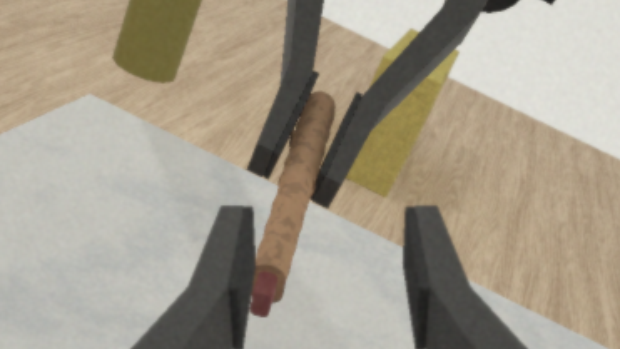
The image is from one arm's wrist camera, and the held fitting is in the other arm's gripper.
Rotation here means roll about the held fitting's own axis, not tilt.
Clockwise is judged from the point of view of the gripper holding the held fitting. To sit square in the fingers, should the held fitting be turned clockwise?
no

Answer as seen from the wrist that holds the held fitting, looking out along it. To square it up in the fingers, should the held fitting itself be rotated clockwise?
no

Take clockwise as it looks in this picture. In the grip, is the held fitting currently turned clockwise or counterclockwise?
counterclockwise
